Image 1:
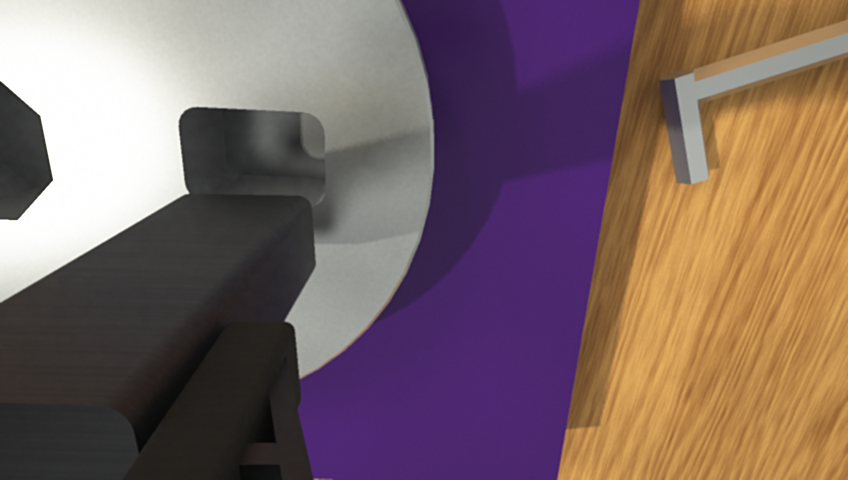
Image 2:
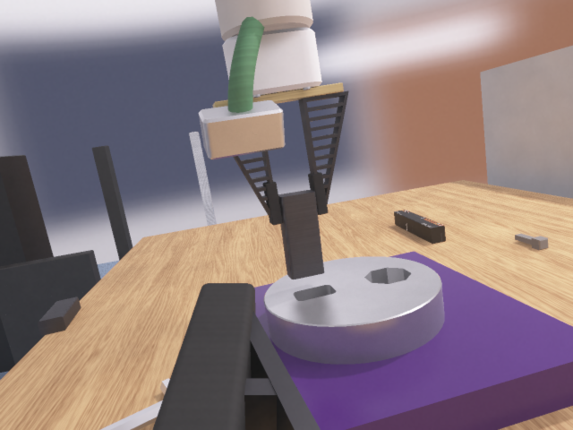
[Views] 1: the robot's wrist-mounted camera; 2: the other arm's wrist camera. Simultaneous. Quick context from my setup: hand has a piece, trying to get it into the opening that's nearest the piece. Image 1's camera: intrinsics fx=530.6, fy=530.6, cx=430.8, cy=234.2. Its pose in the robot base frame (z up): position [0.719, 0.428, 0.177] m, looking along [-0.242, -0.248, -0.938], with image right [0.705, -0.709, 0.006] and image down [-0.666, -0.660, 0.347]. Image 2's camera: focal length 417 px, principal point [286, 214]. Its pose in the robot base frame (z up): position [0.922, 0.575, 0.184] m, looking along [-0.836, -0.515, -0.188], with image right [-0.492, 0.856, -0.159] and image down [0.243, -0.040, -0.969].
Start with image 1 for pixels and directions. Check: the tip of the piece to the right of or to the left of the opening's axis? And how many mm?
1 mm right

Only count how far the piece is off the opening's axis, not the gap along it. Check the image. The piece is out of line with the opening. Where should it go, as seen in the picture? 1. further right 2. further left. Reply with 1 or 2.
2

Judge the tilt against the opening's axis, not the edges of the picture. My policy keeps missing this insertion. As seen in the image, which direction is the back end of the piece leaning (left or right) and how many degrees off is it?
Left, 2 degrees

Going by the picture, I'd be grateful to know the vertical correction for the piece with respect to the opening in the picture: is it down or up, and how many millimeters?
Up, 12 mm

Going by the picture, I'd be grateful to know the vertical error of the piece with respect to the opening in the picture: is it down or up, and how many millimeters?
Down, 12 mm

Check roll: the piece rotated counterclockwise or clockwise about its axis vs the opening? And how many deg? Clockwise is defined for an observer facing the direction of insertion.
2° counterclockwise
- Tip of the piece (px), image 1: [247, 235]
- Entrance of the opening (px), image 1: [253, 158]
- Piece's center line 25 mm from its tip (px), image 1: [187, 294]
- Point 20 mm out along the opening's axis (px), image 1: [216, 184]
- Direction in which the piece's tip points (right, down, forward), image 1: [0.03, -0.34, 0.94]
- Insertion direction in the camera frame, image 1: [-0.01, -0.35, 0.94]
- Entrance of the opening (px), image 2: [314, 292]
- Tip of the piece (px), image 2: [305, 273]
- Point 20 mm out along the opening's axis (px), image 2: [310, 265]
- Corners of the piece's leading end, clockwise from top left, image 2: [286, 273], [318, 267], [325, 273], [292, 280]
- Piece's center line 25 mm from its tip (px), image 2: [301, 240]
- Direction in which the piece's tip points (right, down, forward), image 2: [0.13, 0.98, 0.18]
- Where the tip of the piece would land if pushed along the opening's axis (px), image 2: [307, 287]
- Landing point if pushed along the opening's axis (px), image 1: [264, 216]

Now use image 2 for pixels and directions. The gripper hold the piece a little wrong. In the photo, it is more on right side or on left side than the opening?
Left side

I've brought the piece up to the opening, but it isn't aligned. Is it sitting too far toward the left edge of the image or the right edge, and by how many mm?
The left edge, 4 mm
